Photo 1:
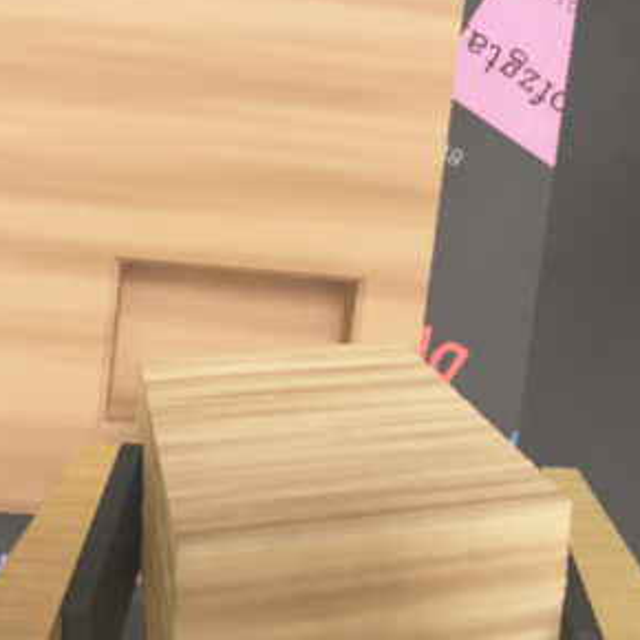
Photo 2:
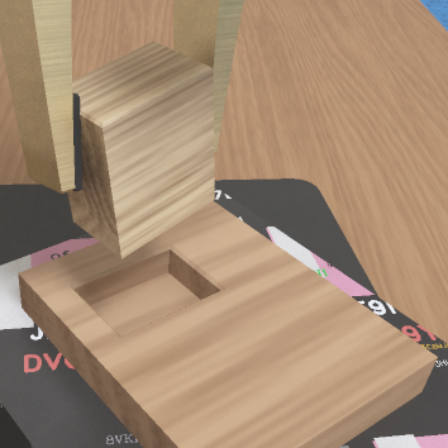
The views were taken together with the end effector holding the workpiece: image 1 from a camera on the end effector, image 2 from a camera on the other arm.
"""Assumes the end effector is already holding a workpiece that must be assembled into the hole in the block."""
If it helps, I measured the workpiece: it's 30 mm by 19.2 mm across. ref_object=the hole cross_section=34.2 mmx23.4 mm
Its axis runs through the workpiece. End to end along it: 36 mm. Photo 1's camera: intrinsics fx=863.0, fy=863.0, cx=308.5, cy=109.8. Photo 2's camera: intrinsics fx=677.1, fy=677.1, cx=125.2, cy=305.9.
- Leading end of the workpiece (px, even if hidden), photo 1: (271,428)
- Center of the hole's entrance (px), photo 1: (232,353)
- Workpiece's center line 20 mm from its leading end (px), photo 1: (320,528)
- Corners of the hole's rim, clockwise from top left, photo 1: (119,263), (359,283), (340,439), (103,424)
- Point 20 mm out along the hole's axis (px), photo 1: (234,415)
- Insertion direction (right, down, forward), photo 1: [-0.10, -0.09, 0.99]
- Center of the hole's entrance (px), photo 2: (147,286)
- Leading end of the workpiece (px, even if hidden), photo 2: (144,212)
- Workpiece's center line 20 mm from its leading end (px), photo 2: (136,144)
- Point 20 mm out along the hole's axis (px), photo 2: (150,227)
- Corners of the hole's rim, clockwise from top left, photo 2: (73,286), (170,246), (221,287), (121,334)
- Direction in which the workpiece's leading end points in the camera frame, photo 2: [0.10, 0.68, 0.73]
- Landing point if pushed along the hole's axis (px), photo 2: (140,295)
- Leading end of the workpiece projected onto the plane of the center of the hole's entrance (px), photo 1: (260,343)
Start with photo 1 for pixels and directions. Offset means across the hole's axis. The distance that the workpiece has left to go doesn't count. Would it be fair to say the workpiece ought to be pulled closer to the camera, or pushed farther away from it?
pushed
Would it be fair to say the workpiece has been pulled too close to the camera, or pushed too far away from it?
pulled
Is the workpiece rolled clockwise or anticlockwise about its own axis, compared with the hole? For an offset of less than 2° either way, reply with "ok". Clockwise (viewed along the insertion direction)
Anticlockwise
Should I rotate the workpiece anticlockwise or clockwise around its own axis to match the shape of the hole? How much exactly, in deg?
4.0° clockwise
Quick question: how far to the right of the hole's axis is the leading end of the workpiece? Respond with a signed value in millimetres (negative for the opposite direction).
4.1
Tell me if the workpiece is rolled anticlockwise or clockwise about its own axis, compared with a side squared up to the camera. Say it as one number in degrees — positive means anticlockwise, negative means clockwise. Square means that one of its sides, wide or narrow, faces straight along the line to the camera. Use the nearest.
-27.2
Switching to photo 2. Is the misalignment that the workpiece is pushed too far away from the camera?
No
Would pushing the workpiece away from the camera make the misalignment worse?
No
